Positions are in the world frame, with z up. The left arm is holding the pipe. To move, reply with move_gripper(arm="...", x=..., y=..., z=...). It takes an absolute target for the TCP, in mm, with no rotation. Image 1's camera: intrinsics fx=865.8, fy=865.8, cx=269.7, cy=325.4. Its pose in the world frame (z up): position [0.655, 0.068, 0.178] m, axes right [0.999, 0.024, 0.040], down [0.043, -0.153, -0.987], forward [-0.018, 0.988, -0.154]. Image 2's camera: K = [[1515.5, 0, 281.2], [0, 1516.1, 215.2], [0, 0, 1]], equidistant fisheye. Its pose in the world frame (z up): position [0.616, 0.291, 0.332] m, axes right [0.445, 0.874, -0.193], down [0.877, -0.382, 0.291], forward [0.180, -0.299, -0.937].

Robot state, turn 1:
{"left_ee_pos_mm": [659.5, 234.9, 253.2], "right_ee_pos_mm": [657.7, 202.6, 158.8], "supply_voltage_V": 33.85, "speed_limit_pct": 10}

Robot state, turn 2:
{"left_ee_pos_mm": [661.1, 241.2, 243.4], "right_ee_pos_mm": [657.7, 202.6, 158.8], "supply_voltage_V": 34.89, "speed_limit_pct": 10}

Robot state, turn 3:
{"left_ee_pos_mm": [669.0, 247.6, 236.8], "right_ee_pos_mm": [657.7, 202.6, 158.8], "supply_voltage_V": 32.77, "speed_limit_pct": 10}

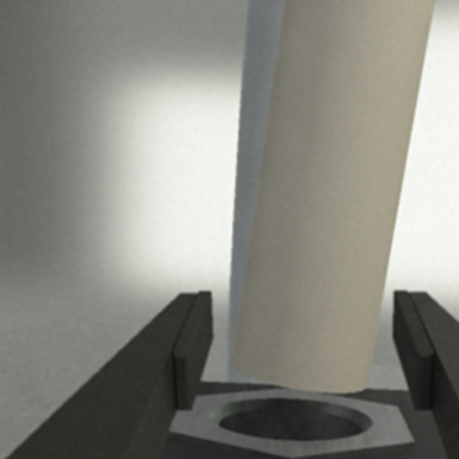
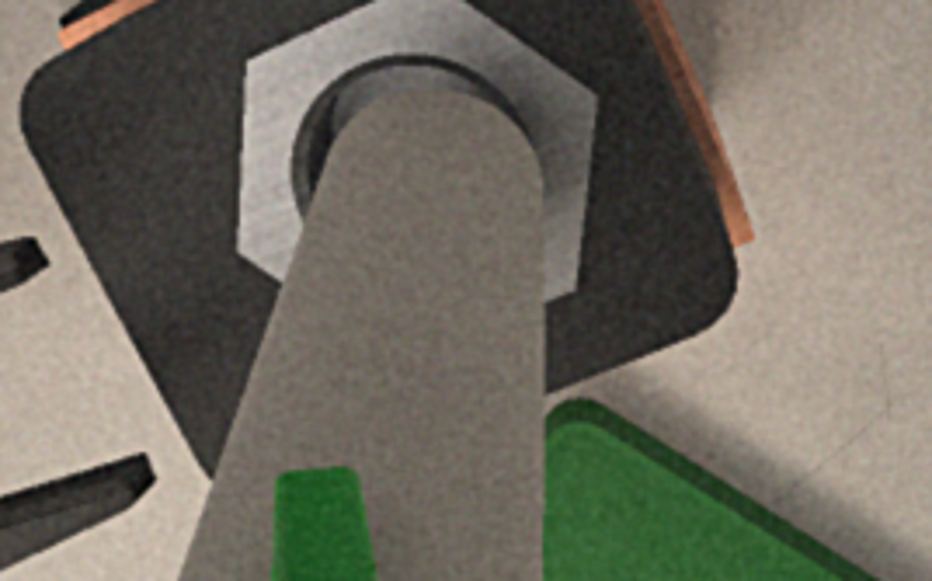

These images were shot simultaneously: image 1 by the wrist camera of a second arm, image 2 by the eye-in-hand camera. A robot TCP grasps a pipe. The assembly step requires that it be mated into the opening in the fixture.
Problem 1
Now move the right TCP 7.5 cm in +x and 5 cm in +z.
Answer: move_gripper(arm="right", x=732.7, y=202.6, z=208.8)
